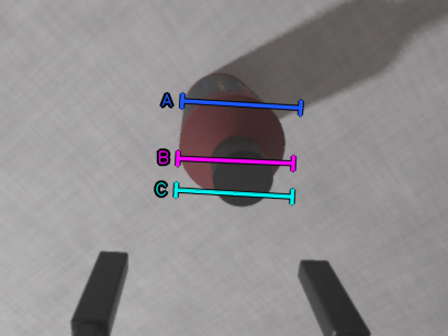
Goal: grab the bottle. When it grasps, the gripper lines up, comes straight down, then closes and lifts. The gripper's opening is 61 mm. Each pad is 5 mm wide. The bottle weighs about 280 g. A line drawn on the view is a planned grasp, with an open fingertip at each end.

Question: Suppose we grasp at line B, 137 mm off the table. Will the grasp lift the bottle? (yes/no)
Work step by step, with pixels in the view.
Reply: Open fingertips: [177, 158] and [293, 163]
Way in: clear.
The fingers overlap it by 25 mm from their tips.
Width at the pads: 27 mm
Once gripped, the pads press on it head-on.
Weight: about 280 g
Center of mass: [225, 127], 0 mm horizontally from the middle of where it's gripped
The pads can hold that.
Answer: yes
